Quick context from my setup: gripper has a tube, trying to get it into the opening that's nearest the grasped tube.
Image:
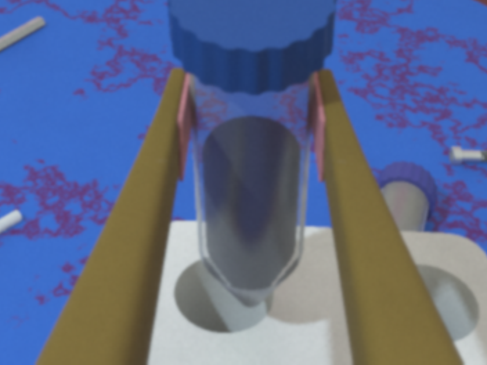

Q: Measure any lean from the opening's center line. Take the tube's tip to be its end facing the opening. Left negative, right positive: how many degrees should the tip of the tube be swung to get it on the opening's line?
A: -3°

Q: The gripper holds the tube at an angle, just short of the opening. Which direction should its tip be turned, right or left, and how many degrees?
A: Left, 3 degrees

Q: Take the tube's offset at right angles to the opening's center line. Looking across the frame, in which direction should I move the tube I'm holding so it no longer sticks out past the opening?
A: To the left.

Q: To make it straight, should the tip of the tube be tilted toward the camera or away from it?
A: The tip should be tilted 12° toward the camera.

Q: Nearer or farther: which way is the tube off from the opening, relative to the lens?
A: Nearer
